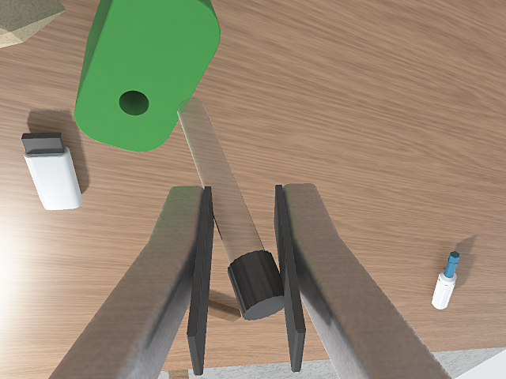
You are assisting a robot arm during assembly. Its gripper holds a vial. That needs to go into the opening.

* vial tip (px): x=190, y=107
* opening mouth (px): x=134, y=103
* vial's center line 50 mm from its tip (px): x=244, y=249
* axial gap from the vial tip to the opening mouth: 1.84 cm
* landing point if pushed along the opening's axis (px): x=184, y=76
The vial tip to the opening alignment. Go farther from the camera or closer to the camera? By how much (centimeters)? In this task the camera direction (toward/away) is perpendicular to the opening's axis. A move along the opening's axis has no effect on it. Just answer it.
farther, 0.93 cm
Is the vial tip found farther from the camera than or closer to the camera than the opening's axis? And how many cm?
closer, 0.93 cm
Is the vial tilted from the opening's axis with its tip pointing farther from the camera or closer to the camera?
closer
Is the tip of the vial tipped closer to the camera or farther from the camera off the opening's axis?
closer
